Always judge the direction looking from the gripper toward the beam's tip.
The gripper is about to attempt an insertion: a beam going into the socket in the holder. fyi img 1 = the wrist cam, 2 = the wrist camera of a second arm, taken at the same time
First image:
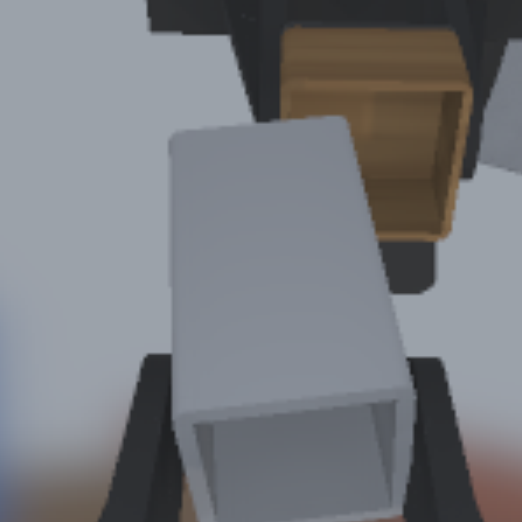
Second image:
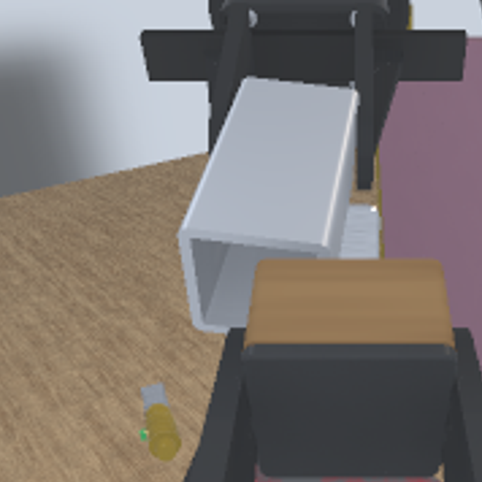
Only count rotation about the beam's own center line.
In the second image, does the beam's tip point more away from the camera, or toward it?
toward

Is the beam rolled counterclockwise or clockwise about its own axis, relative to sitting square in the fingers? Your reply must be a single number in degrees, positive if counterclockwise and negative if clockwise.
3.7

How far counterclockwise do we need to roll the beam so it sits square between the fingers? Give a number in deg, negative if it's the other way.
-3.7
